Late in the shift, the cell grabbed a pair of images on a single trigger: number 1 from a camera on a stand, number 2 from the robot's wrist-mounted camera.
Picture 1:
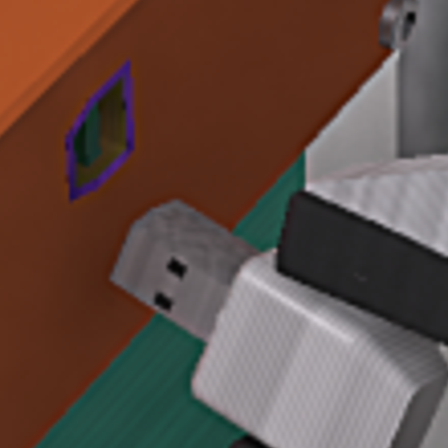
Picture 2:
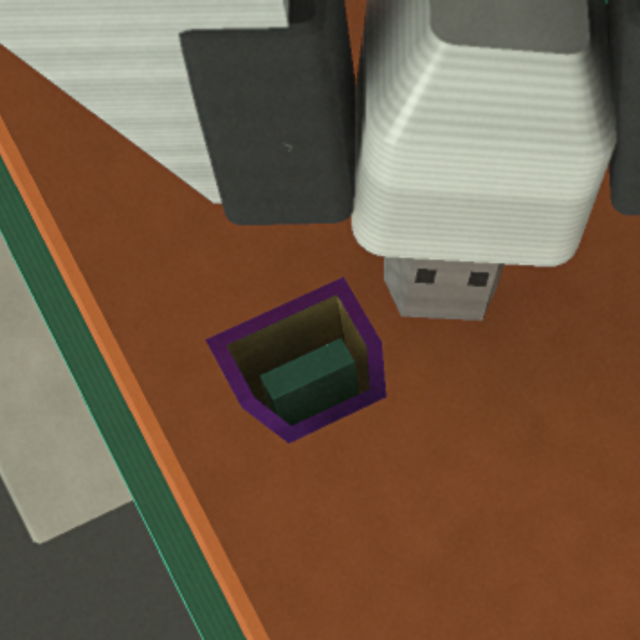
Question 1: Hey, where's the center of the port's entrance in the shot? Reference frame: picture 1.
(100,136)

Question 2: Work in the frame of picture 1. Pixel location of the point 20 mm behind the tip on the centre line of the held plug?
(320,360)

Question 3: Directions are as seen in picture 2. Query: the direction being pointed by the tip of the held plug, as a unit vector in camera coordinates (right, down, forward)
[-0.19, 0.44, 0.88]

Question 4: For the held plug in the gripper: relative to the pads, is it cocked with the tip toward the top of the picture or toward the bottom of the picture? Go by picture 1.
Up

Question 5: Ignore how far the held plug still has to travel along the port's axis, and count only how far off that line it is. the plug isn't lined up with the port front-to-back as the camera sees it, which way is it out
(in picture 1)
back, away from the camera

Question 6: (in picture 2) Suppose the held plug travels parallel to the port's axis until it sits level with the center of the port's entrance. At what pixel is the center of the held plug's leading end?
(442,303)

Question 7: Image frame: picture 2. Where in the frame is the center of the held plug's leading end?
(440,275)

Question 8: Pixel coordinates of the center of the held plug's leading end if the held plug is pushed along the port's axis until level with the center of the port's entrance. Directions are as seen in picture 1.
(103,227)

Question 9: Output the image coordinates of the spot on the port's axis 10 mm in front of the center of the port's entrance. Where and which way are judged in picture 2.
(290,291)

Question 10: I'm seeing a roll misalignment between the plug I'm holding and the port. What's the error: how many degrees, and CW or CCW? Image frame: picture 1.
26.7° CW

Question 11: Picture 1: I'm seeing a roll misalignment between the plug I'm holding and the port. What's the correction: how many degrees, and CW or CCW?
26.7° CCW

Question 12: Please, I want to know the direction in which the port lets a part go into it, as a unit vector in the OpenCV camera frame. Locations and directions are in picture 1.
[-0.82, -0.29, 0.49]

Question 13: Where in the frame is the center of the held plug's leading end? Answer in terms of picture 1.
(140,243)

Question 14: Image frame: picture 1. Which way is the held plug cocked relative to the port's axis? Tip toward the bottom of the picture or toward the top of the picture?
Up

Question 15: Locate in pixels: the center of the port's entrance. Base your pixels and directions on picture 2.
(306,363)

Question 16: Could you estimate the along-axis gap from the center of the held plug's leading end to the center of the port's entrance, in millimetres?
3.9

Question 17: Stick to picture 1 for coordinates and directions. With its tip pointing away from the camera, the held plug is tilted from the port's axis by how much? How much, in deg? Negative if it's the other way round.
-3.8

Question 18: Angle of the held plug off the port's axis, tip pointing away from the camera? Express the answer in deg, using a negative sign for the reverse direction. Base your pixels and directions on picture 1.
-3.8

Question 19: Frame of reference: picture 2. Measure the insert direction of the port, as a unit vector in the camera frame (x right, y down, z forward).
[-0.03, 0.43, 0.90]

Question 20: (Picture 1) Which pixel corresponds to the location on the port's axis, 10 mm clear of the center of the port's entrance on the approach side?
(194,177)
